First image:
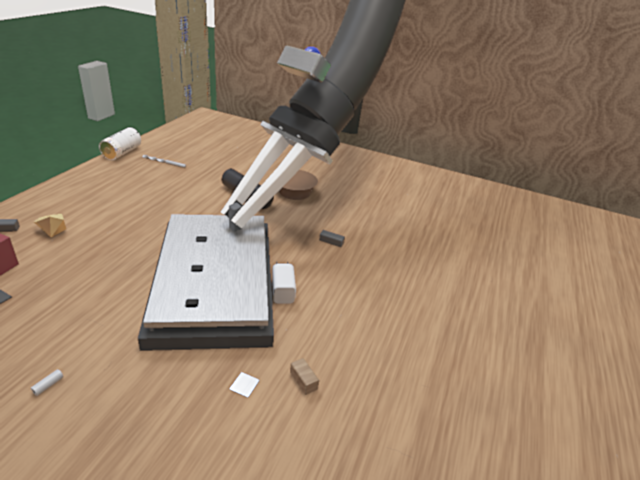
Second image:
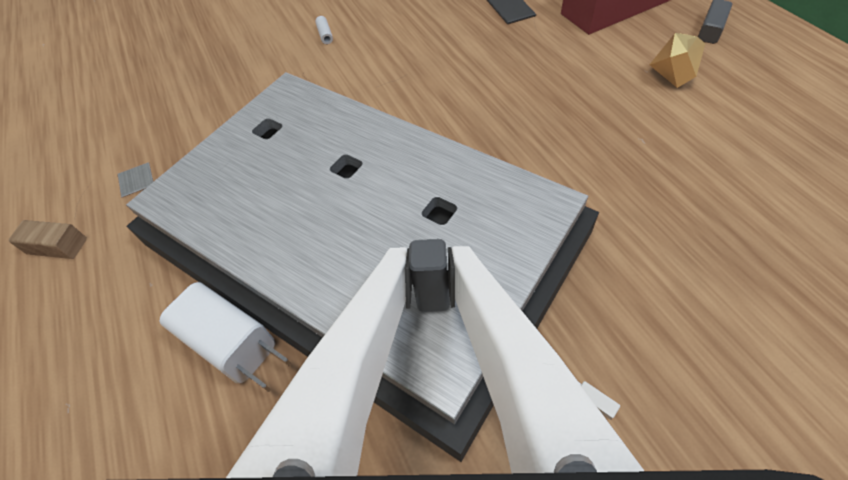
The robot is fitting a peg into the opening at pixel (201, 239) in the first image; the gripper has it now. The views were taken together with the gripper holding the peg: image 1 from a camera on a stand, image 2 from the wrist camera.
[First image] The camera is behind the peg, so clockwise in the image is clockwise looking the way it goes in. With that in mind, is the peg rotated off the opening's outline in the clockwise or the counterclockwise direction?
It's rotated off in the counterclockwise direction.
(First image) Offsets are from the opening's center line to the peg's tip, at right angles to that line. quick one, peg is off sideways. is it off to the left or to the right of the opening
to the right
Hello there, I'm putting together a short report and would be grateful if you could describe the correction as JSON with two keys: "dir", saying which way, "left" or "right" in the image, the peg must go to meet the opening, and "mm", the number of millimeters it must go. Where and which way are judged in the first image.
{"dir": "left", "mm": 39.8}
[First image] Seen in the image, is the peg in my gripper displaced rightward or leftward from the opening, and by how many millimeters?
Rightward, 39.8 mm
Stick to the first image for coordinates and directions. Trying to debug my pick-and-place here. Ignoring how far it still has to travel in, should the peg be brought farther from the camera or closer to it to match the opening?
Closer
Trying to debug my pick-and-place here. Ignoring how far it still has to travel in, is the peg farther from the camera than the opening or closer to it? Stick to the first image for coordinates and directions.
Farther
